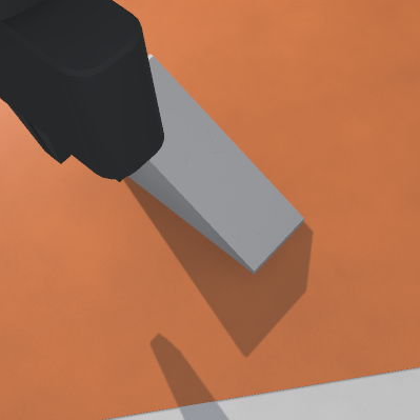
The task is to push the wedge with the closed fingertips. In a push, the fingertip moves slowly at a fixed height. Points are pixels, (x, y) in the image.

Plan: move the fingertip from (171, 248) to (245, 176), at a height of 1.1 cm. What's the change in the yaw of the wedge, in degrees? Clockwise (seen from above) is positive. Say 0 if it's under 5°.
-40
